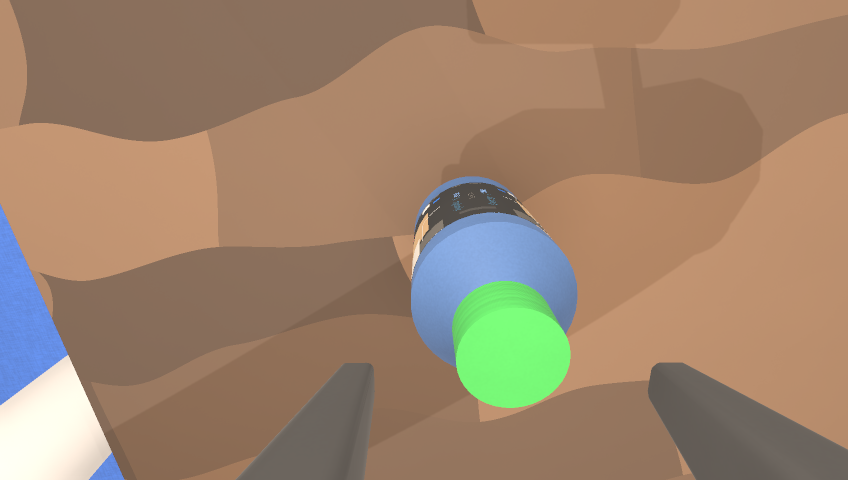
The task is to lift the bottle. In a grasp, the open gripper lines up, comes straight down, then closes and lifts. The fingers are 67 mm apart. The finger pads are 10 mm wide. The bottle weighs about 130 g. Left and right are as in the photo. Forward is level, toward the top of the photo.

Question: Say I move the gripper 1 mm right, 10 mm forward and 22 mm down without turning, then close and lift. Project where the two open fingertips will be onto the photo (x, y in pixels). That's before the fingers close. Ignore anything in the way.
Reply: (382, 303) and (621, 303)

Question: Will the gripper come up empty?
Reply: No.

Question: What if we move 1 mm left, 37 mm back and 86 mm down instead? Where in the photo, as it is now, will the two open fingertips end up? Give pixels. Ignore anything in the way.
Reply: (394, 337) and (546, 337)

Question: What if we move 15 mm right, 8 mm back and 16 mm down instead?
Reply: (434, 372) and (673, 372)
